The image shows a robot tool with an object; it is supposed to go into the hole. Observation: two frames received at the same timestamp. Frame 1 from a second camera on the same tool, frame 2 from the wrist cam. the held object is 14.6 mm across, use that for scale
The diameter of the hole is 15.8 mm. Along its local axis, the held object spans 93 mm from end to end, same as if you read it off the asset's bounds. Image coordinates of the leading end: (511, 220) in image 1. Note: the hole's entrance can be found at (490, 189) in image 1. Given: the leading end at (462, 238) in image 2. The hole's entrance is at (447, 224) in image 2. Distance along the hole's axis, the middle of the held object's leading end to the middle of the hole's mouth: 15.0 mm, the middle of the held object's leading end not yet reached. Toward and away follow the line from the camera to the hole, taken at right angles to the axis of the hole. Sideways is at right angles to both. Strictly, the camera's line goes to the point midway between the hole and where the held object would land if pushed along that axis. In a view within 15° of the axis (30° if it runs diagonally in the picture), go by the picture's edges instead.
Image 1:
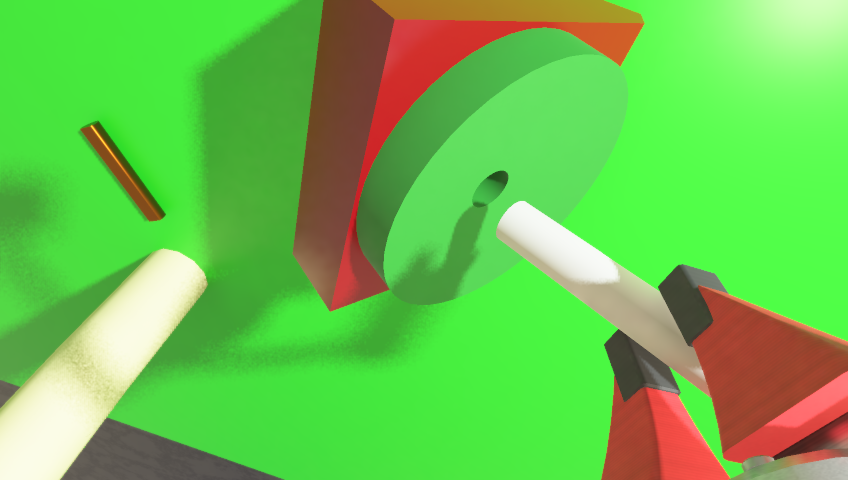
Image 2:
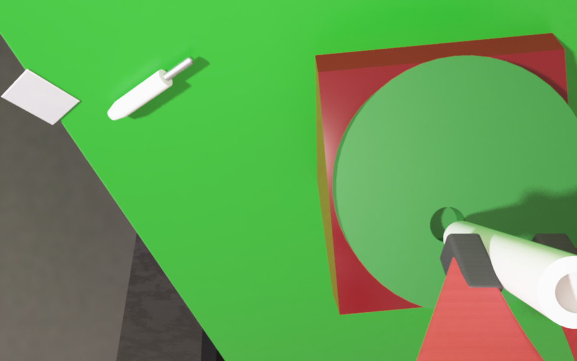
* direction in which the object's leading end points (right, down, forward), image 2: [0.13, 0.01, 0.99]
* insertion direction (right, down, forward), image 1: [-0.57, -0.66, 0.49]
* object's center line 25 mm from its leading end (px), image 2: (479, 247)
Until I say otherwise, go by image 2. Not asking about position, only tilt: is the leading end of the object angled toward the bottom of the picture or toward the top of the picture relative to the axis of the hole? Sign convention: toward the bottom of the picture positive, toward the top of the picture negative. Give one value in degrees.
0
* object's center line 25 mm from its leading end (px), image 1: (574, 265)
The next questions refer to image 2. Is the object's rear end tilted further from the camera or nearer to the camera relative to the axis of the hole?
nearer
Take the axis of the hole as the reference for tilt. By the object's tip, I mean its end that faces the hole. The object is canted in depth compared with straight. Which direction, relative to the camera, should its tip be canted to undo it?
Toward the camera
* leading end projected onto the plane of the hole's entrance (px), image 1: (482, 191)
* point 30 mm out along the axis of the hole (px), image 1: (551, 248)
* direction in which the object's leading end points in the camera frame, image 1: [-0.65, -0.55, 0.53]
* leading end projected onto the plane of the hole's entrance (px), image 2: (448, 232)
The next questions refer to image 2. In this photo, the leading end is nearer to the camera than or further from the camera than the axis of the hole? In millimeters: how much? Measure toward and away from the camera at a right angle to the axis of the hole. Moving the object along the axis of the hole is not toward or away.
1.9 mm further
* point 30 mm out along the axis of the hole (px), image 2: (476, 236)
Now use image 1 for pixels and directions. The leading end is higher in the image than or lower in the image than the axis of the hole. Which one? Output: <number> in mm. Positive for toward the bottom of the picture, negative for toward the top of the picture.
2.4
